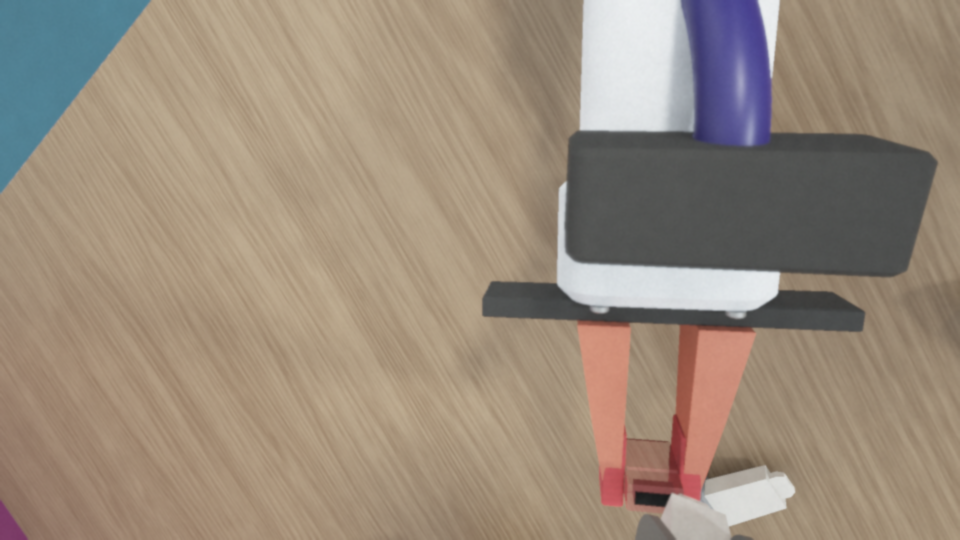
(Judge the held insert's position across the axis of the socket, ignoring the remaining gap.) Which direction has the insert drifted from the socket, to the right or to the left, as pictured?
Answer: It has drifted to the right.

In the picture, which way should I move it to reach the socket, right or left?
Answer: left

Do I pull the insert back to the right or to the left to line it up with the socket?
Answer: left

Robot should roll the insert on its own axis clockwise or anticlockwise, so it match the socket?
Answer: anticlockwise

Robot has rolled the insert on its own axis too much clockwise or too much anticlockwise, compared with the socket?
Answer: clockwise

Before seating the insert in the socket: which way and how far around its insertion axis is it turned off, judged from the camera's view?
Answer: clockwise 15°

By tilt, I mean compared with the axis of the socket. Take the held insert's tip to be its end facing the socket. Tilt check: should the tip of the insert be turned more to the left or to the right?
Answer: left

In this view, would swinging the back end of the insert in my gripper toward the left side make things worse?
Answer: Yes
